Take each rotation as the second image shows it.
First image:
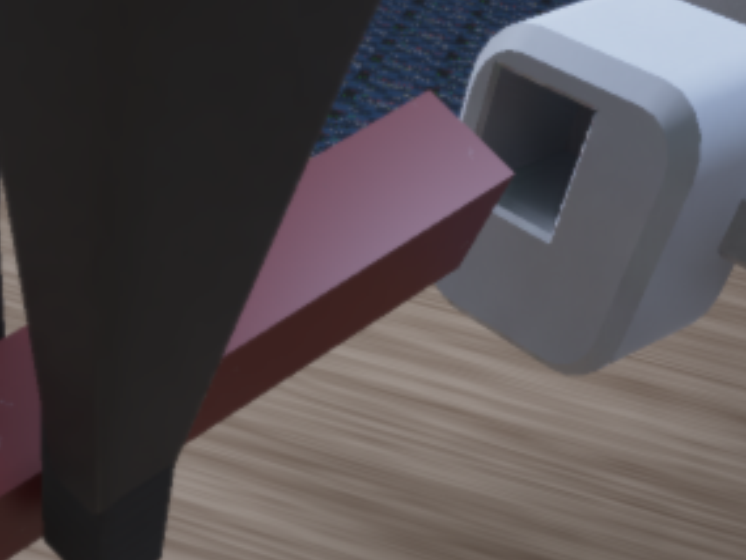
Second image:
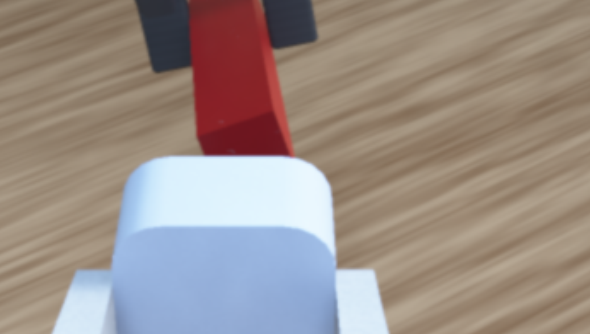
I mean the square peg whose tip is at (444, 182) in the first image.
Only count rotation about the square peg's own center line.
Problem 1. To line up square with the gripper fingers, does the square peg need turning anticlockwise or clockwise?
clockwise
